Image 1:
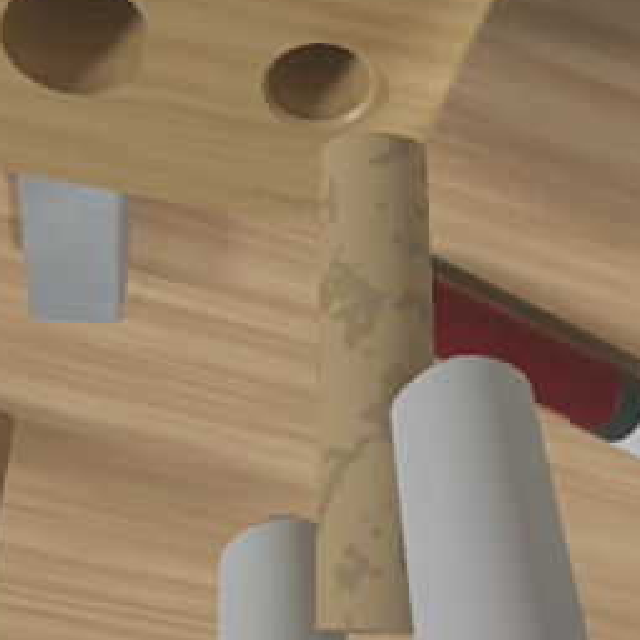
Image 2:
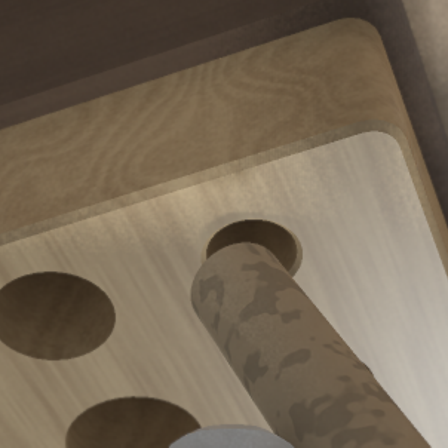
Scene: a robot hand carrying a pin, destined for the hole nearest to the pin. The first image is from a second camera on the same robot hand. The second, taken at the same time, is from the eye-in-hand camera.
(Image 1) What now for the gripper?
Tilt the pin's rear end 4° right and 22° closer to the camera, pivoting on its tip. Move the pin 4.5 mm left and 1.1 mm closer to the camera. Then guide it straight in.
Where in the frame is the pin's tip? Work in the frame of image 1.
(373, 153)
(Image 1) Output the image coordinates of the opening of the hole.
(319, 86)
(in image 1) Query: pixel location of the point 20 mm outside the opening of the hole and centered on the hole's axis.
(327, 244)
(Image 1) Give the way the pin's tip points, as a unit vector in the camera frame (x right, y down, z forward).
[0.03, -0.90, 0.42]
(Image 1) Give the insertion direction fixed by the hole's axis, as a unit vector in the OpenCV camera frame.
[0.00, -0.67, 0.74]
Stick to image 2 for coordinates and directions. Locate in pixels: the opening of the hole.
(251, 257)
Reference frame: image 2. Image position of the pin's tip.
(236, 285)
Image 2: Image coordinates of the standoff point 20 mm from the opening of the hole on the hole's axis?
(263, 404)
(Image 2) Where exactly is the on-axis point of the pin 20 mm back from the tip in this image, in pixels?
(321, 402)
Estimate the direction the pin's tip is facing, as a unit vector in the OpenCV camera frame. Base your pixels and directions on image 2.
[-0.40, -0.37, 0.84]
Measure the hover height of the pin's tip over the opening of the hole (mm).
8.5 mm
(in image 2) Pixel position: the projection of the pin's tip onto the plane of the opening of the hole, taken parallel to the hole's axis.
(232, 228)
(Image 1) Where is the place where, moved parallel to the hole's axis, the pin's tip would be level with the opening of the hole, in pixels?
(367, 92)
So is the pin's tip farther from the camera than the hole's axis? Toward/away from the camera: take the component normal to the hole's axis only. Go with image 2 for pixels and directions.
No
